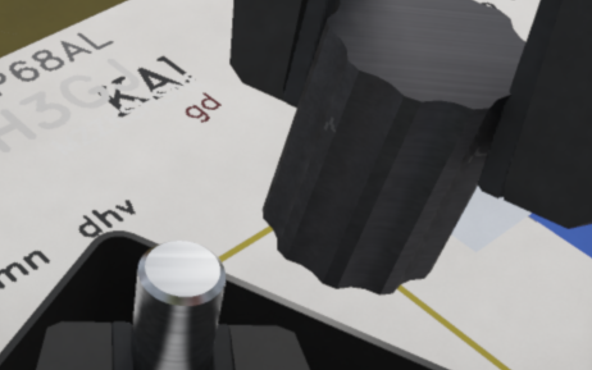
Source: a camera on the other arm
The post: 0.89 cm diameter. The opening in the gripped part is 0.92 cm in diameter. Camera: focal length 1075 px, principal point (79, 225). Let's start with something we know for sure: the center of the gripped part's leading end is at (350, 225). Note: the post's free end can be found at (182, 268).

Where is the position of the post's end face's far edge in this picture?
(189, 242)

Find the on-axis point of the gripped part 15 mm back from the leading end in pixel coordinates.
(403, 104)

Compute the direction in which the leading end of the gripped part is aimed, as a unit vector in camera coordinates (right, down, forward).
[-0.11, 0.67, 0.73]

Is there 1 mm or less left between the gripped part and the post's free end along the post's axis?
no

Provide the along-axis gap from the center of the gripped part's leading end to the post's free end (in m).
0.009

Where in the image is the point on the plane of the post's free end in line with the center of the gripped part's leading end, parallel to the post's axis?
(331, 290)

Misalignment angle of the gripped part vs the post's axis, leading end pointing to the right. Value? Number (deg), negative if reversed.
-5.3

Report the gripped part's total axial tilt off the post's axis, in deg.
5.4
